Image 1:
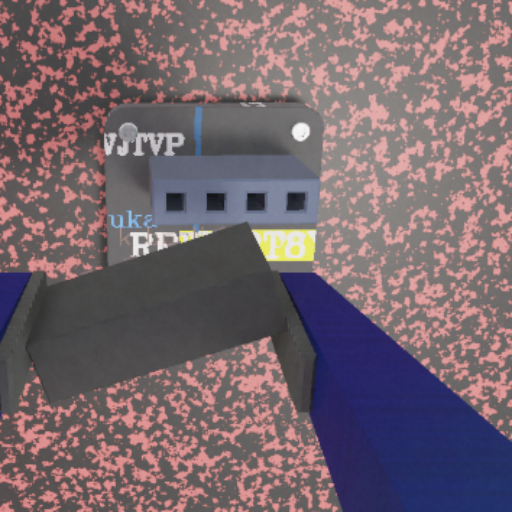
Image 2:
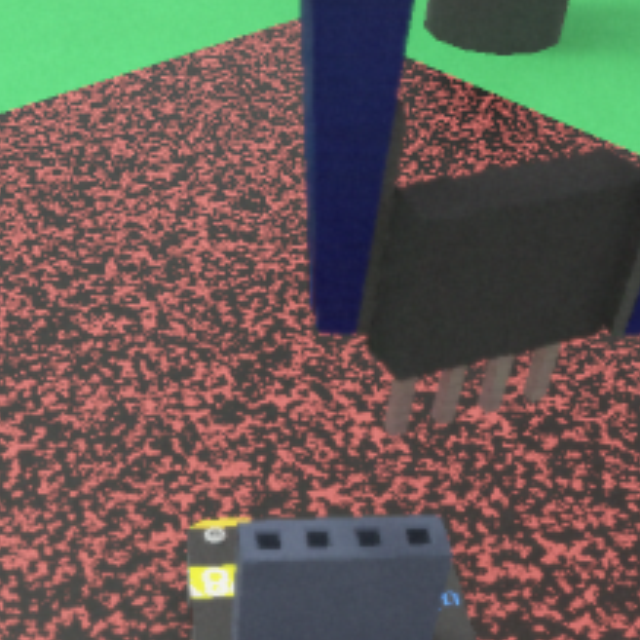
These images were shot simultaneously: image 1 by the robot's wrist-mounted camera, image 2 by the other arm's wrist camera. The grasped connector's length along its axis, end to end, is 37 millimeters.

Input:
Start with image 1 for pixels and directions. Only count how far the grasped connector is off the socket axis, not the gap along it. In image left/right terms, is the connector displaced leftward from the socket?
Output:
Yes
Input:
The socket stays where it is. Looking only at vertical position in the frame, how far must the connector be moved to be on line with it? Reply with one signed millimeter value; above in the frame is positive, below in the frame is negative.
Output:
+4.6 mm
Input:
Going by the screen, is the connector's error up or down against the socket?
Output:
The error is down on the screen.
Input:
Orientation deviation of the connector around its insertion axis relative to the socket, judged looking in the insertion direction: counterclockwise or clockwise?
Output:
counterclockwise
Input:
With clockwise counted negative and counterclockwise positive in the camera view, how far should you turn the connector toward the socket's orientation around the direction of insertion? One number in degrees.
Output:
-19°
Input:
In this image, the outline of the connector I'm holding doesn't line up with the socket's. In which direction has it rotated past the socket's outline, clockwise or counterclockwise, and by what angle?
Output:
Counterclockwise, 19°.
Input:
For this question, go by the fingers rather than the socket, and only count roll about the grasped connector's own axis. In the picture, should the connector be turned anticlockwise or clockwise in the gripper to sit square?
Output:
clockwise
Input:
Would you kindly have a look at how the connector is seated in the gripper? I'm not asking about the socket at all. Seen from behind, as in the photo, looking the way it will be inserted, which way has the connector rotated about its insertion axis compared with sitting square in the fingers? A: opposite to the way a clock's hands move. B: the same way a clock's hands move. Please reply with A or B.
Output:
A
